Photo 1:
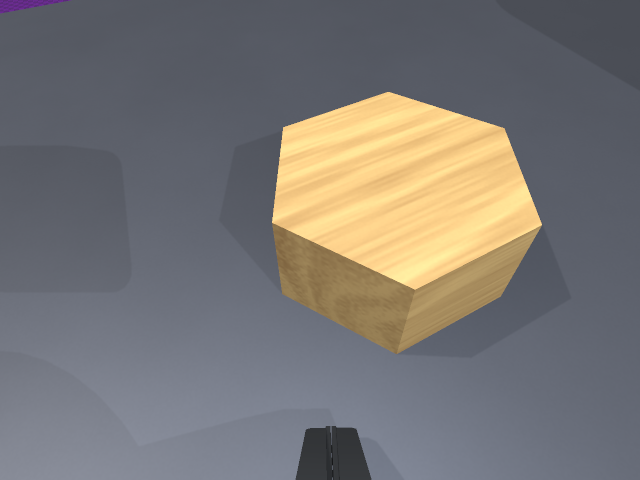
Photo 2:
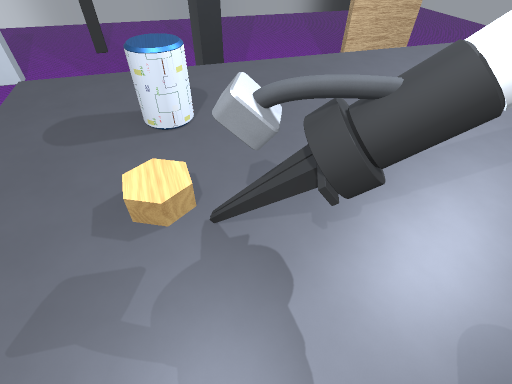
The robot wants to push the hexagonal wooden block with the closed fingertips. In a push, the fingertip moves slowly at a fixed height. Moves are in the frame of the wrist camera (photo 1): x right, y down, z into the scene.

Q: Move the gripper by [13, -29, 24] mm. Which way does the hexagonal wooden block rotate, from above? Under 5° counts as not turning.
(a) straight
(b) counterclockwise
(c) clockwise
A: a

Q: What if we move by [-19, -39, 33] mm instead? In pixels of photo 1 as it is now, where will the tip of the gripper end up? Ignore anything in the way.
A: [264, 258]

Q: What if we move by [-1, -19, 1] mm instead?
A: [326, 354]
